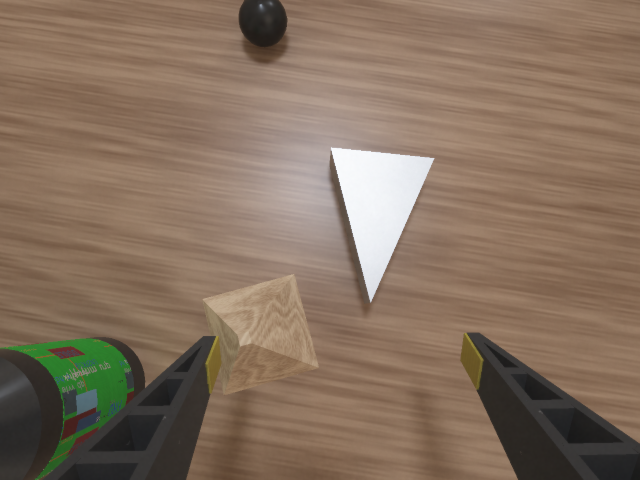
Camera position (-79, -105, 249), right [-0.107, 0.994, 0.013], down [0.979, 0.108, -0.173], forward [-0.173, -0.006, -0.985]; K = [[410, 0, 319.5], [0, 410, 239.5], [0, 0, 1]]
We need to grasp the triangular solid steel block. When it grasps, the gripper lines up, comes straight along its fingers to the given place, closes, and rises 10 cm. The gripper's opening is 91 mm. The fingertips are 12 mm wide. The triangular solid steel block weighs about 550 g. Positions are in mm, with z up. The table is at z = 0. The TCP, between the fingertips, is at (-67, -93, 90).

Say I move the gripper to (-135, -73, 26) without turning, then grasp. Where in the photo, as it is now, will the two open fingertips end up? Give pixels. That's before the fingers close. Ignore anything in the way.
(300, 216) and (463, 215)

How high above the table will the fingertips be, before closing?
26 mm

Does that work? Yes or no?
No

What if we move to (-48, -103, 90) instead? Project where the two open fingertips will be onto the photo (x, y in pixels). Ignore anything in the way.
(185, 398) and (432, 394)

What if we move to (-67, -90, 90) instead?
(228, 350) and (469, 347)

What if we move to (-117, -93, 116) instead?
(224, 202) and (496, 200)

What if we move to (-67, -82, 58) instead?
(261, 346) and (462, 343)

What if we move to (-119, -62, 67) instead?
(318, 233) and (517, 231)

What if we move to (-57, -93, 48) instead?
(237, 361) and (429, 359)
